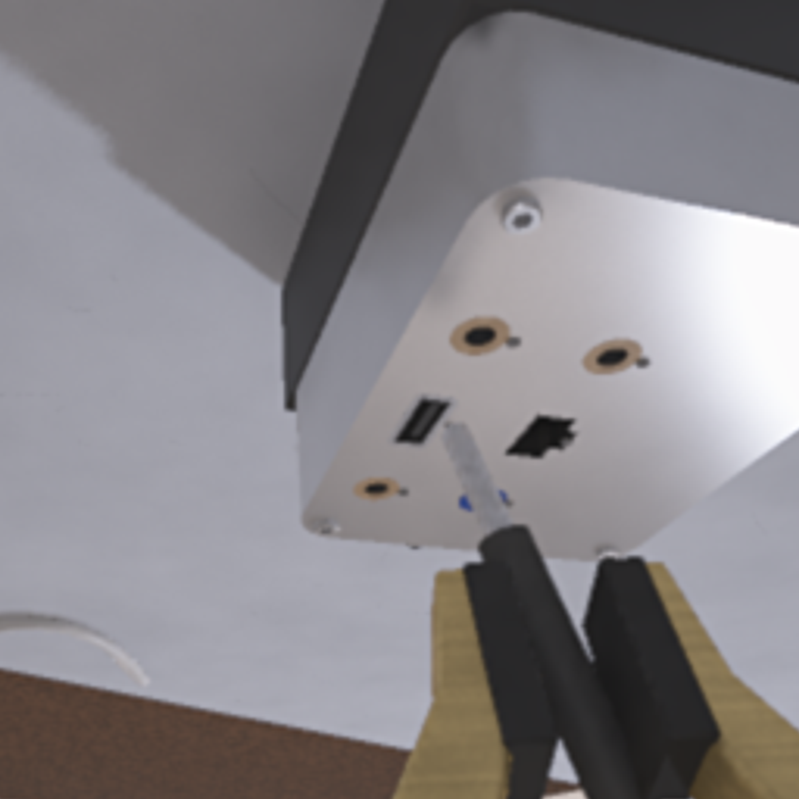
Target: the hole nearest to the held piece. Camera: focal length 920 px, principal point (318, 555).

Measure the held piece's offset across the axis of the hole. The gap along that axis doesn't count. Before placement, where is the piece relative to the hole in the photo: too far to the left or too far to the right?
It's too far to the left.

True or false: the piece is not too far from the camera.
False

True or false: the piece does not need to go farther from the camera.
True

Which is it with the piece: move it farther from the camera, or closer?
Move it closer to the camera, 4.5 mm.

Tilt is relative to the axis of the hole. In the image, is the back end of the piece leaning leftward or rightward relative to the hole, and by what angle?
Rightward, 14.7°
